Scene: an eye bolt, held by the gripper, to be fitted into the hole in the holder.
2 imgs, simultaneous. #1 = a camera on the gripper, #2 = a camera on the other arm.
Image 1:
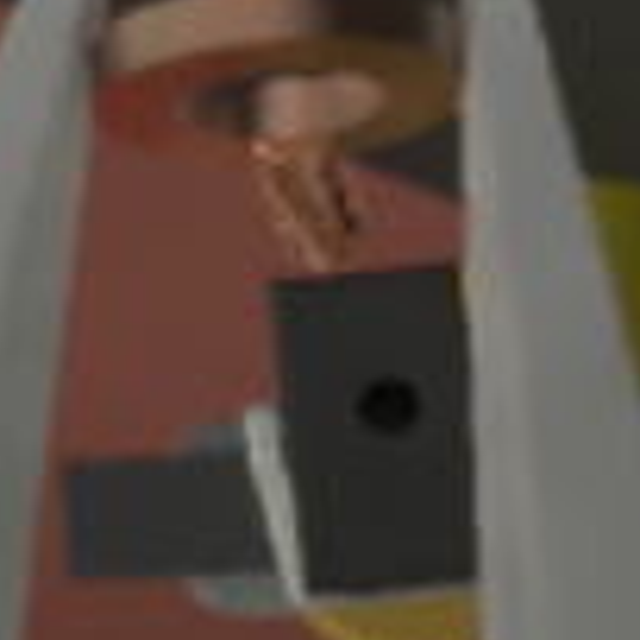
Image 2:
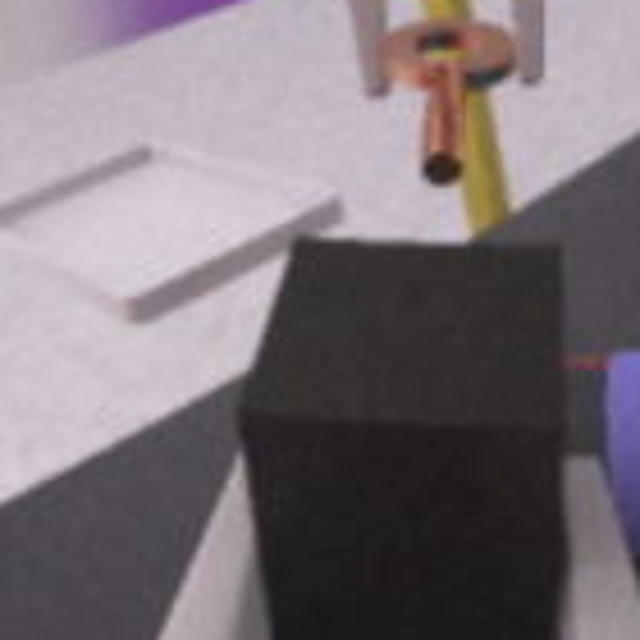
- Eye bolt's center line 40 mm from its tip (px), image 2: (450, 48)
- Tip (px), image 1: (324, 236)
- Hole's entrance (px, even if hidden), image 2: (442, 423)
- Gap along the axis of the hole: 56.6 mm
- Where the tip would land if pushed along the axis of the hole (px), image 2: (396, 464)
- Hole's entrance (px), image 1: (389, 405)
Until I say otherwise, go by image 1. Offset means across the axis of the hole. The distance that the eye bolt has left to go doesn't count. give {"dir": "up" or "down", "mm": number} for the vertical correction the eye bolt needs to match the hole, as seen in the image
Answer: {"dir": "down", "mm": 5.0}
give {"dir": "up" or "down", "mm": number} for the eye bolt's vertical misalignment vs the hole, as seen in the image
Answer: {"dir": "up", "mm": 5.0}
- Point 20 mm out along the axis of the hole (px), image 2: (456, 296)
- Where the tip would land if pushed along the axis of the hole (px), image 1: (344, 362)
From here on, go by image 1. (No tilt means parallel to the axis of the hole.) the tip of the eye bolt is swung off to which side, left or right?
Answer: right
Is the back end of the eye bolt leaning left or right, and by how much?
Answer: Left, 2°
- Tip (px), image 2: (441, 169)
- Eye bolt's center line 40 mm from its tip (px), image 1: (274, 64)
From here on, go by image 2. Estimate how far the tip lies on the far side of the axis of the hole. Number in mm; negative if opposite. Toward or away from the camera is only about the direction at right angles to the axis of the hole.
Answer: 6.0
